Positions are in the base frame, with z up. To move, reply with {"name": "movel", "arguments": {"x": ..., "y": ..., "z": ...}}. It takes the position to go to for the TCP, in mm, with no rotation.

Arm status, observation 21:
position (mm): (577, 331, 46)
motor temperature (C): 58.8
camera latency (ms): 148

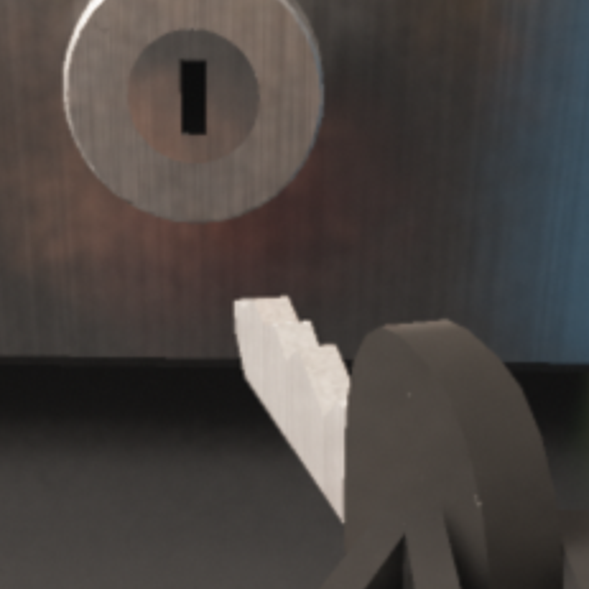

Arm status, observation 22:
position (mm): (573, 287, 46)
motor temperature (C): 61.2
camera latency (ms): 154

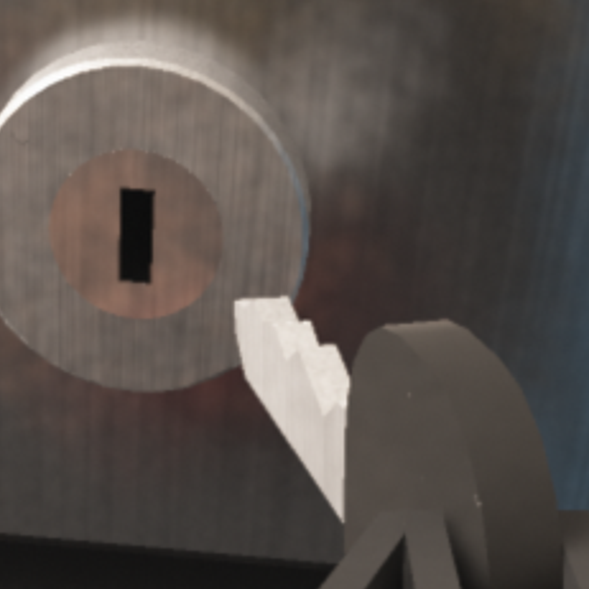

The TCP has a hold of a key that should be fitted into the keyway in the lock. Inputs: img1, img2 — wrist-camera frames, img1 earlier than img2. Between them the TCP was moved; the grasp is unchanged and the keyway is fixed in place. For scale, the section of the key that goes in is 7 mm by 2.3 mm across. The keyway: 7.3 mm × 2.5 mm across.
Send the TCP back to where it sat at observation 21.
{"name": "movel", "arguments": {"x": 577, "y": 331, "z": 46}}
